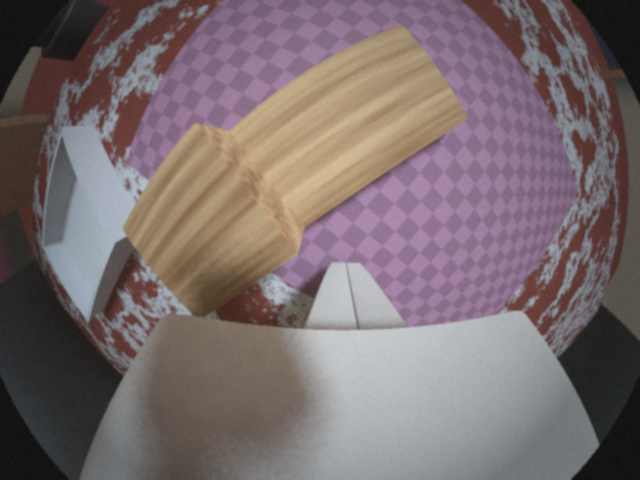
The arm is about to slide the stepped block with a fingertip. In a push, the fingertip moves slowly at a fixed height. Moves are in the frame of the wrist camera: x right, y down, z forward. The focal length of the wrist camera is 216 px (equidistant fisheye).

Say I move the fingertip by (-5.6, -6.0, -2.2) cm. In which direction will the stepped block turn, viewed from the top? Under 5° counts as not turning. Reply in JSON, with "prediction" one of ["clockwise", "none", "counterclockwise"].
{"prediction": "clockwise"}
